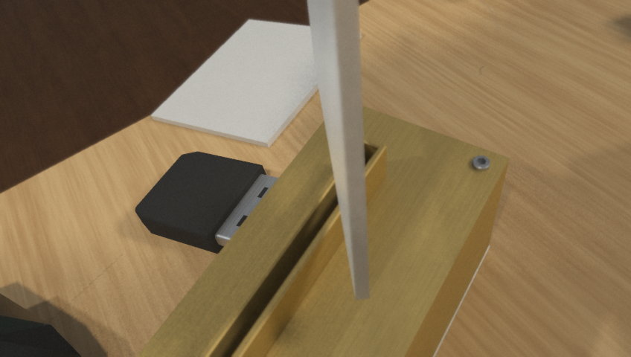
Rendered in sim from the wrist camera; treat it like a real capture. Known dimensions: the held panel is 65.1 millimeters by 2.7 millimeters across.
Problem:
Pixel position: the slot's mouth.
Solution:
(297, 246)
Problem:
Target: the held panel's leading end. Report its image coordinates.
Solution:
(338, 166)
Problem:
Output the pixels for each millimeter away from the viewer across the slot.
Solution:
3.9
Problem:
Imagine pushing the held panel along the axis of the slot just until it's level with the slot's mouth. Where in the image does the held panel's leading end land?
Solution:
(339, 185)
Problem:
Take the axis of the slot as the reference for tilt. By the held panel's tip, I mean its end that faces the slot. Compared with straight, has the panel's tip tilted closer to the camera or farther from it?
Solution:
Farther from the camera.
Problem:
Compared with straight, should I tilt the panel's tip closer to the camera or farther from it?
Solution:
Closer to the camera.
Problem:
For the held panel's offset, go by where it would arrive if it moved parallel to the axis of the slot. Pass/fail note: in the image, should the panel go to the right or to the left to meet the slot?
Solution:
To the left
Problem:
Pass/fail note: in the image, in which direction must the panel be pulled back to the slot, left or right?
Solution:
Left
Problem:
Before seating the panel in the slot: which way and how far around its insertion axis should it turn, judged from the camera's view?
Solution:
clockwise 37°
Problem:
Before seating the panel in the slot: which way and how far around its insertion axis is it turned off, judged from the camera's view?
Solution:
counterclockwise 37°
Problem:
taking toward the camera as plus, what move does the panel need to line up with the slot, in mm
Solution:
+15.4 mm
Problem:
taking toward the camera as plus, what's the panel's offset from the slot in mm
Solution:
-15.4 mm
